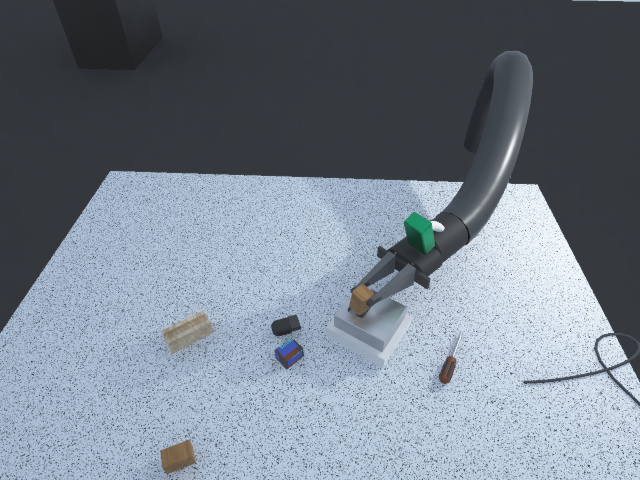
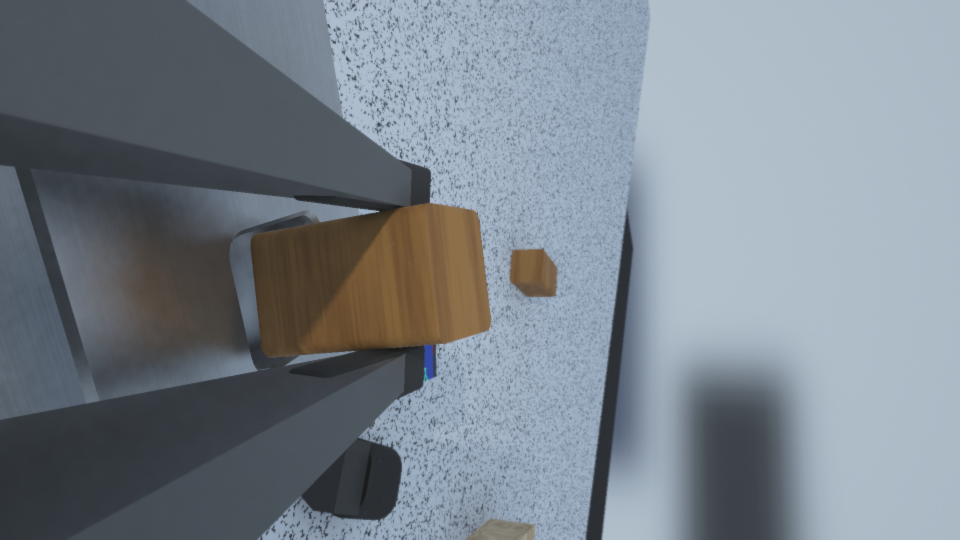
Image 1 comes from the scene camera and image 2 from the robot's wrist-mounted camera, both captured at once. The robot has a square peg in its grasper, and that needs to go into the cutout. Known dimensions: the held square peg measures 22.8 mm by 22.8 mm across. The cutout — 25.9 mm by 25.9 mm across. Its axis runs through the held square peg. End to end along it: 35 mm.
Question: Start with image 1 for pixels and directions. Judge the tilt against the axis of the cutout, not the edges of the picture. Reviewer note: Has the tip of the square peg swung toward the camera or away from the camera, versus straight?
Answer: The tip has swung 3° away from the camera.

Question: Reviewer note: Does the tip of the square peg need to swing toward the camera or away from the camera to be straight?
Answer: The tip needs to swing 3° toward the camera.

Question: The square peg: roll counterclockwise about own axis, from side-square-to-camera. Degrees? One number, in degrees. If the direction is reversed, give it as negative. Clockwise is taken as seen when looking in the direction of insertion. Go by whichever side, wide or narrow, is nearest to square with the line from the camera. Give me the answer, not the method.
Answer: -33

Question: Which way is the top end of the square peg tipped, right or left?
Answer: It's tipped right.

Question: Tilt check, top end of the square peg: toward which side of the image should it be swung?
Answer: Left

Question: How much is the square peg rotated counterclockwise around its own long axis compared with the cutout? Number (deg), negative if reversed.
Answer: -15

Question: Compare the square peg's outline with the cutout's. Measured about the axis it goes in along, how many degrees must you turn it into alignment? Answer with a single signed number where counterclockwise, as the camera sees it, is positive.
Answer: +15 degrees

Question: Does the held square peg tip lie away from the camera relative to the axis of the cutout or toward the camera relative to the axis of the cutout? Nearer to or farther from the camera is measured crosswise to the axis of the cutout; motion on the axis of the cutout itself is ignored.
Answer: away
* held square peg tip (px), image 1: x=359, y=306
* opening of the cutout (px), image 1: x=358, y=308
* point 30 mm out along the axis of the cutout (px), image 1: x=360, y=295
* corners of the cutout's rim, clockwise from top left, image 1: x=355, y=298, x=370, y=306, x=362, y=318, x=347, y=310
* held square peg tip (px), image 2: x=297, y=292
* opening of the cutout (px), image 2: x=289, y=288
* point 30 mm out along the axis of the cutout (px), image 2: x=425, y=287
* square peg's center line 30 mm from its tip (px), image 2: x=433, y=274
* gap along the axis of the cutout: 2.6 mm
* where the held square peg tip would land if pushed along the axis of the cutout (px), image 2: x=286, y=292
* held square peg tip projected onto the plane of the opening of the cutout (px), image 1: x=359, y=307
